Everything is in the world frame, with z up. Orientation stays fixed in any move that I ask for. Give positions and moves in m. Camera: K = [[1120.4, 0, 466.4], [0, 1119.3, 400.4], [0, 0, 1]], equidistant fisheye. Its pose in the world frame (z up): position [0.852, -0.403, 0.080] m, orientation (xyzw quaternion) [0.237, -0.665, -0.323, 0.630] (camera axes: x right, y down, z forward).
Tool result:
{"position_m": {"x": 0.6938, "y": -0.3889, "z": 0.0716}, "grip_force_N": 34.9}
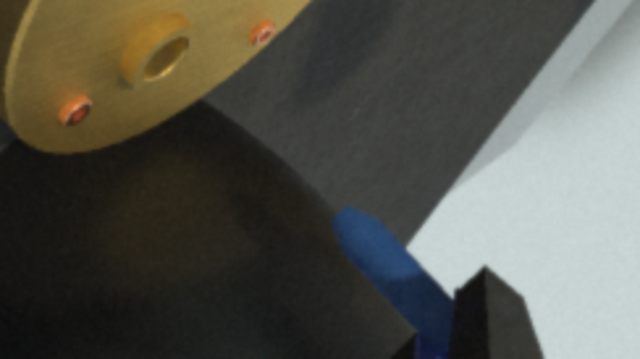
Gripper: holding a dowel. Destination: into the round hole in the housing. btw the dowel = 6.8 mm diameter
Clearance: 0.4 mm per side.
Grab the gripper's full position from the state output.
{"x": 0.6938, "y": -0.3889, "z": 0.0716}
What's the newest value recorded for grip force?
34.9 N
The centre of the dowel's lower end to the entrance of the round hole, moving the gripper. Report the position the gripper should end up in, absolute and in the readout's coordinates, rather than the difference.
{"x": 0.7047, "y": -0.3874, "z": 0.0408}
